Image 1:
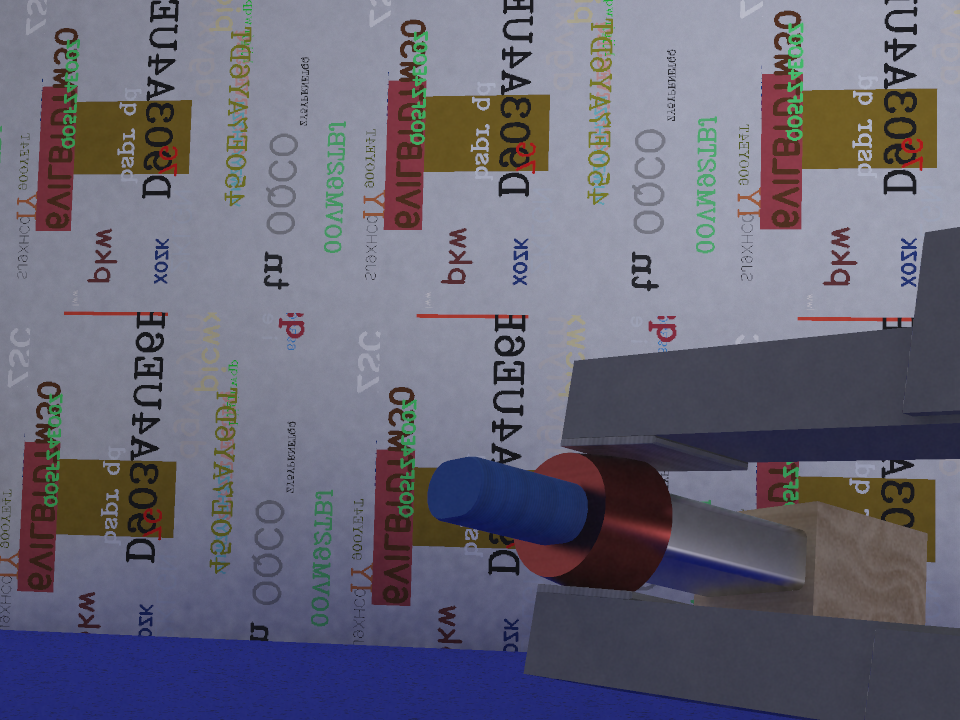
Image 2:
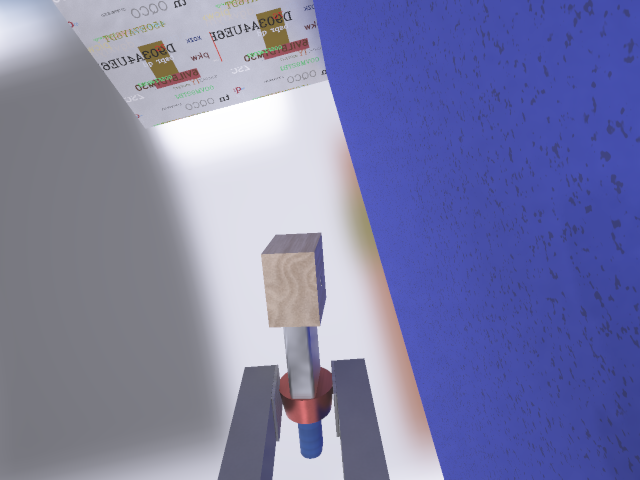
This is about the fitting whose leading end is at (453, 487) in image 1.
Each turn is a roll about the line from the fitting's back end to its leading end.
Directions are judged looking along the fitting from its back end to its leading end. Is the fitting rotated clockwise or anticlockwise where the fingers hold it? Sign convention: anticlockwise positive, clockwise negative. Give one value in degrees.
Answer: -7

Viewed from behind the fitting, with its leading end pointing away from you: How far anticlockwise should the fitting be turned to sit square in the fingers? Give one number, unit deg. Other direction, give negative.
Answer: 7

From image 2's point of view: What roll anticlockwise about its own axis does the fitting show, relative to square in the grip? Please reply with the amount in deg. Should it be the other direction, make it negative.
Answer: -7
